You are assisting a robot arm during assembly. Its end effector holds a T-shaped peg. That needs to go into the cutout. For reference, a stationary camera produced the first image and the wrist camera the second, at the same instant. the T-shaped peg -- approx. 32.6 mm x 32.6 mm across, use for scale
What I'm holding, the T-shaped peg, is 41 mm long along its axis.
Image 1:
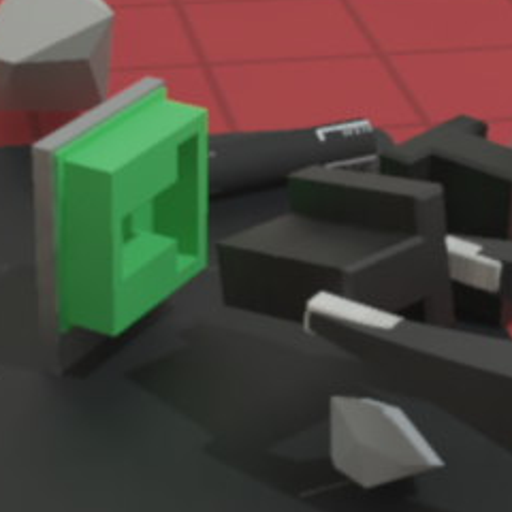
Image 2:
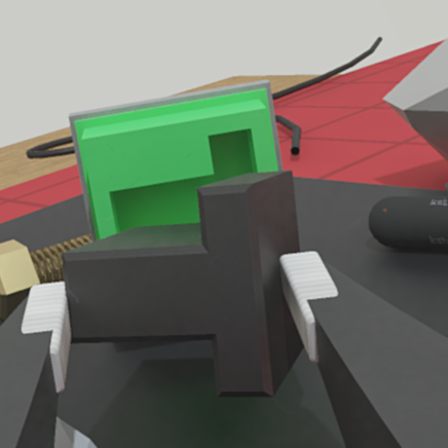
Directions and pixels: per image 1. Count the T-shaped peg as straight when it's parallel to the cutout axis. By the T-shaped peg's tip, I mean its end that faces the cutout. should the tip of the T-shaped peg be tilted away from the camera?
no
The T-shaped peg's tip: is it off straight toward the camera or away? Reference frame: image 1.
Away, by 20.3°.
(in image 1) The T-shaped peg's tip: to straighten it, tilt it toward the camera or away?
Toward, by 20.3°.
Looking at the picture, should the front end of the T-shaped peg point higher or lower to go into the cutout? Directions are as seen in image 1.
higher
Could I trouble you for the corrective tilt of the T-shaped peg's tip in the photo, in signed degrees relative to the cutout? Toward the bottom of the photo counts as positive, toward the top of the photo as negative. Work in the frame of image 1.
-2.5°
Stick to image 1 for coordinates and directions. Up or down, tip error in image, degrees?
Down 2.5°
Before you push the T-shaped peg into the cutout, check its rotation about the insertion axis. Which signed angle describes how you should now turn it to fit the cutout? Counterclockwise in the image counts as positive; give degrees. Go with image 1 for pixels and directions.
+2.5°
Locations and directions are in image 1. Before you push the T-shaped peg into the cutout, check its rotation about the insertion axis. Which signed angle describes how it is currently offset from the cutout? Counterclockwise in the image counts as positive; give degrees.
-2.5°
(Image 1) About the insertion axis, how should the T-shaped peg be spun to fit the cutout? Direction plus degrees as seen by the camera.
CCW 2.5°
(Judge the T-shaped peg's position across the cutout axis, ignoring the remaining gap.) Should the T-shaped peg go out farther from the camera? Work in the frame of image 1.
No
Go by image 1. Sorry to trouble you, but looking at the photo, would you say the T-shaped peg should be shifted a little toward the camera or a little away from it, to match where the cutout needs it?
toward
